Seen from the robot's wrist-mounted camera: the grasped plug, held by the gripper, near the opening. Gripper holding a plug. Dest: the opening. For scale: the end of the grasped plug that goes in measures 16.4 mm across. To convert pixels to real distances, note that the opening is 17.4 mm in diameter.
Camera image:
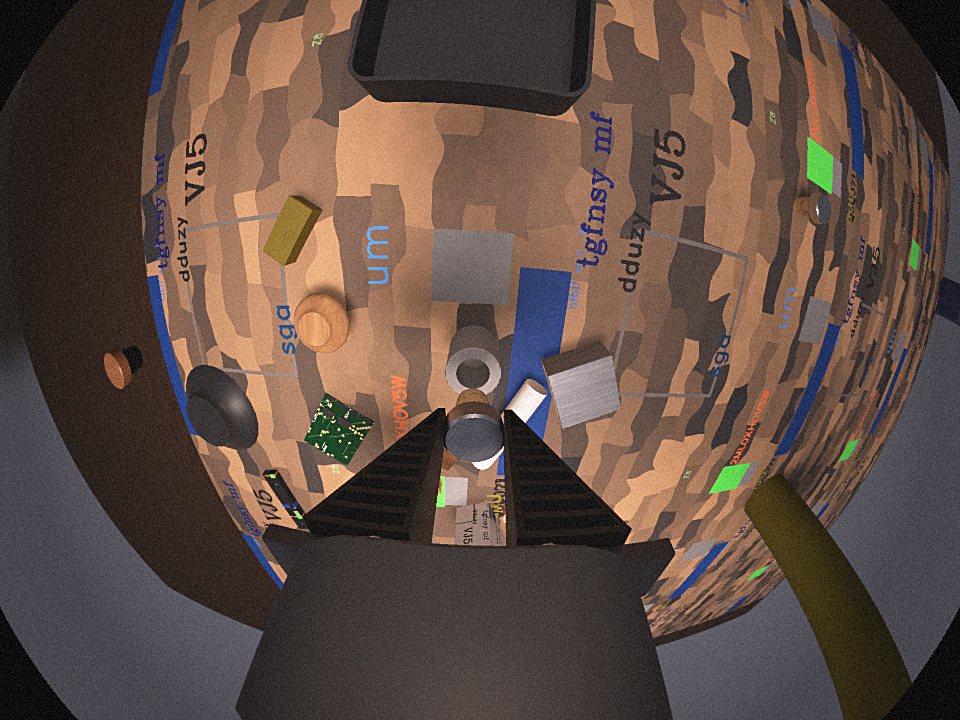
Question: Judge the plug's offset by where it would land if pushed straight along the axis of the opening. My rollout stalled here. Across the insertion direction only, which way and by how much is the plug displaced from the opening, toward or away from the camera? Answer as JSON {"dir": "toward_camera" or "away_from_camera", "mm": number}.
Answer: {"dir": "toward_camera", "mm": 2.1}
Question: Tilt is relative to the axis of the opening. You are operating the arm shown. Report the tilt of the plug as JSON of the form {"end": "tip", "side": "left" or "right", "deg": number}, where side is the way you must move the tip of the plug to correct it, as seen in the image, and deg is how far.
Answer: {"end": "tip", "side": "right", "deg": 2}
